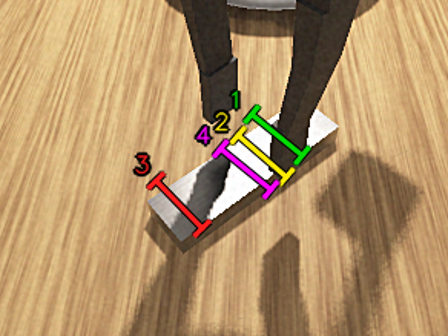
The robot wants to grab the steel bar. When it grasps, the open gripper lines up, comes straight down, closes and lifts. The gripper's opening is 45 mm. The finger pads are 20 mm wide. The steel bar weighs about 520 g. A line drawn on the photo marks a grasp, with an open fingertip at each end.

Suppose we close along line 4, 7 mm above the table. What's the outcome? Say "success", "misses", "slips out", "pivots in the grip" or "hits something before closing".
success
